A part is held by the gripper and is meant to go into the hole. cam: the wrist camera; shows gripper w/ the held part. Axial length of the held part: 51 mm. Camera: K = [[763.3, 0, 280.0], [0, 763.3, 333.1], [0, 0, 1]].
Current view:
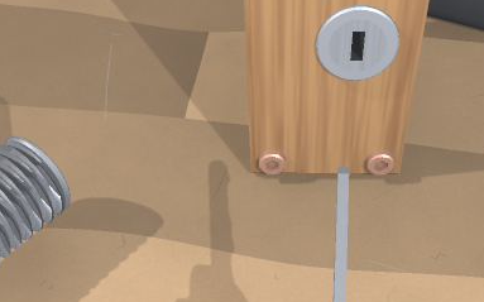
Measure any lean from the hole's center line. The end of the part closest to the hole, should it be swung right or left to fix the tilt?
It should be swung left.
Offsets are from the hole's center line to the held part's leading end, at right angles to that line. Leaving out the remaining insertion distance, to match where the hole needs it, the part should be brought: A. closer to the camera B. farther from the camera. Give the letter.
B
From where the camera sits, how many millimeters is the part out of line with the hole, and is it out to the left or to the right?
4.6 mm, to the left
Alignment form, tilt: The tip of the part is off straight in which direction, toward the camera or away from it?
The tip is off straight by 12° toward the camera.
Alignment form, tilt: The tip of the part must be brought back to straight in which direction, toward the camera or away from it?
The tip must be brought back 12° away from the camera.
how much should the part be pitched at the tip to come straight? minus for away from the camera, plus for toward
-12°
